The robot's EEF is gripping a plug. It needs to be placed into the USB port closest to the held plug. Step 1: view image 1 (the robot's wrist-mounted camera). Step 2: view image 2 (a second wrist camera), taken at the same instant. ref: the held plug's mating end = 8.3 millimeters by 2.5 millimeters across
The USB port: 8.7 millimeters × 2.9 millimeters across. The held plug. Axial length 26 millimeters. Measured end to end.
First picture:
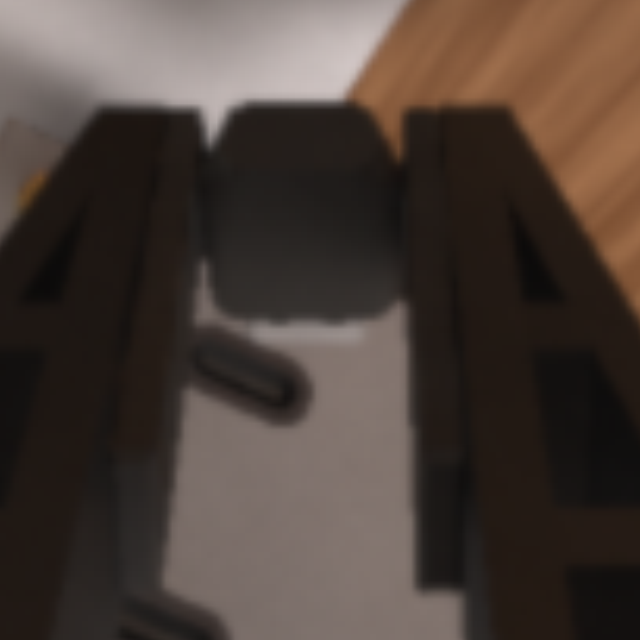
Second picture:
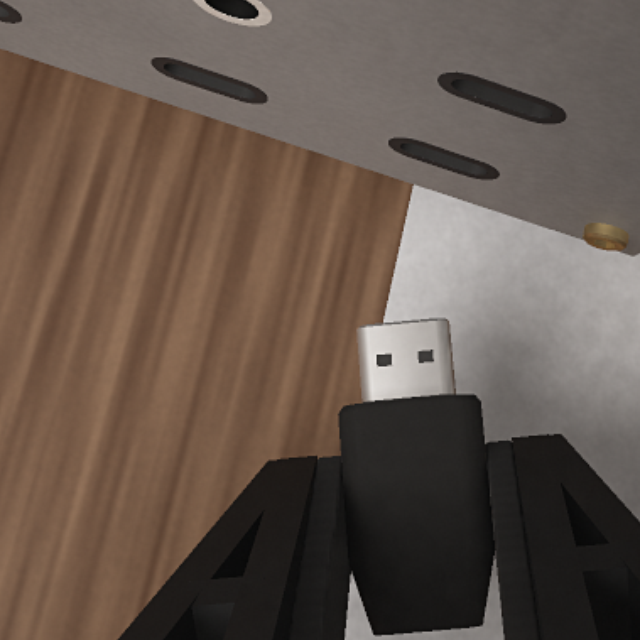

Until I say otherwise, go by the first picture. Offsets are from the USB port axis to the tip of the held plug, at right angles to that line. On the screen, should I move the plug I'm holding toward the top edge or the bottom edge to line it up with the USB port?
top
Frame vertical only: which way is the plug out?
Toward the bottom
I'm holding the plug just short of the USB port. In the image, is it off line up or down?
down
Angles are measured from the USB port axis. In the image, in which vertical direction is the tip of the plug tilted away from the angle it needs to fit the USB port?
Down
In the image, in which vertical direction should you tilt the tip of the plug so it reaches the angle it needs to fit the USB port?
Up
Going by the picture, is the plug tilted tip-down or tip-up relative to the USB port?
tip-down
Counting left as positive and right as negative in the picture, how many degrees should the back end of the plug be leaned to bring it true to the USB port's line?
-19°
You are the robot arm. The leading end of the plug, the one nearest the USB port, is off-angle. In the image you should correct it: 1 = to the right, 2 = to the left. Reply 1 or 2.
2
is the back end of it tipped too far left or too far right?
left
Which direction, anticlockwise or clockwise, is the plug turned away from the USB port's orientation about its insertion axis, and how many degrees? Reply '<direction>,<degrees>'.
anticlockwise,17
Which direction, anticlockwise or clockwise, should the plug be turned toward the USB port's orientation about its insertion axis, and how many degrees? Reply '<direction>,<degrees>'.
clockwise,17
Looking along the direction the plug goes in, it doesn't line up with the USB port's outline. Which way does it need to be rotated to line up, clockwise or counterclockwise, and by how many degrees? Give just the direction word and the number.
clockwise 17
